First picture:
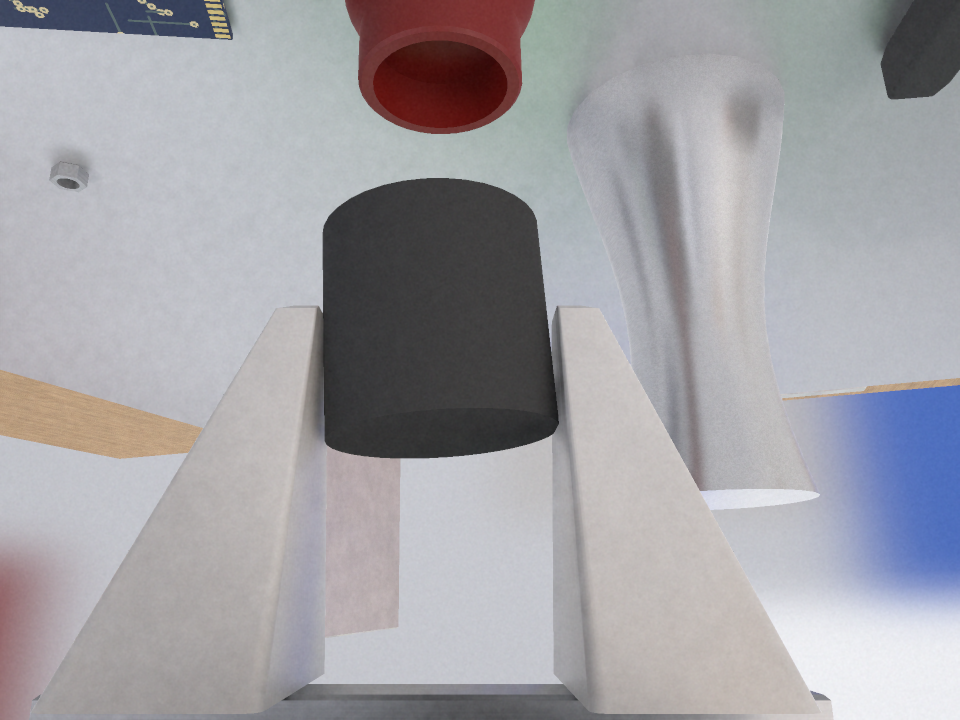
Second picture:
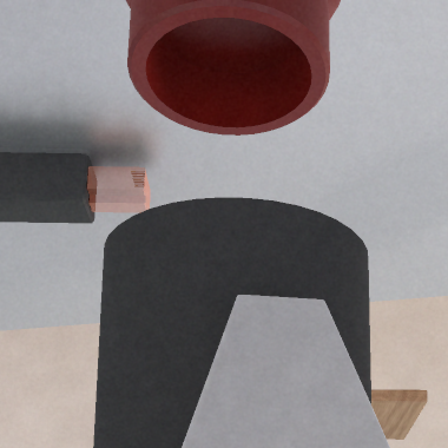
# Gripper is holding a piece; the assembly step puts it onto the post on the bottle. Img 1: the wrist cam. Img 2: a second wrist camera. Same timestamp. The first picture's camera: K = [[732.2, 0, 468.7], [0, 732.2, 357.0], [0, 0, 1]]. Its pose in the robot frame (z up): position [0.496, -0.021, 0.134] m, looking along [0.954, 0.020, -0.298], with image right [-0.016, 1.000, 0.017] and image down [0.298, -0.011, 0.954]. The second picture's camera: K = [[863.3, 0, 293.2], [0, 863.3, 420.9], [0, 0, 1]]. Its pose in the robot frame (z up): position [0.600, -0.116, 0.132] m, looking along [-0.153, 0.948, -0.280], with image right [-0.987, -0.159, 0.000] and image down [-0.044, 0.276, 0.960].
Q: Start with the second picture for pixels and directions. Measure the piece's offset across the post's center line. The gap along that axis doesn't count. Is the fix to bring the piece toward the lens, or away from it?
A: Away from the lens, 1.4 mm.
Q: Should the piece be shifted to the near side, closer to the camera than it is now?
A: No
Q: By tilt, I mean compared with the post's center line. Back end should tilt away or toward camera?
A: toward
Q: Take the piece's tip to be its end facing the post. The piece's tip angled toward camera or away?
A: toward
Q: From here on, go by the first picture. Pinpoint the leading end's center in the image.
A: [430, 234]
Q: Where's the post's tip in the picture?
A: [440, 87]
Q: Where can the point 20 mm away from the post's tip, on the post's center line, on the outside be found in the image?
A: [441, 201]
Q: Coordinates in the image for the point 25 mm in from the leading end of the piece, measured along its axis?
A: [440, 401]
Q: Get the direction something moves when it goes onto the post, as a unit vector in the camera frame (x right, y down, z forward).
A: [-0.02, -0.95, 0.30]
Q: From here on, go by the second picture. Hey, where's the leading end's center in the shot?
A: [237, 258]
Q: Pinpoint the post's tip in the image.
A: [229, 77]
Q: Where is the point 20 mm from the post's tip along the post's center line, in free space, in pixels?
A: [225, 217]
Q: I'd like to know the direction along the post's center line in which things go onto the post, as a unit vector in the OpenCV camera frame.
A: [0.00, -0.96, 0.28]
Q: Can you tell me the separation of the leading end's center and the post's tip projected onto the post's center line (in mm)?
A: 26.1 mm
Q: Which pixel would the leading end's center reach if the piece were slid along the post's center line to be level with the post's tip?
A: [241, 70]
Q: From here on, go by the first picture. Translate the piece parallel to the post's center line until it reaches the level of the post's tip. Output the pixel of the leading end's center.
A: [430, 82]
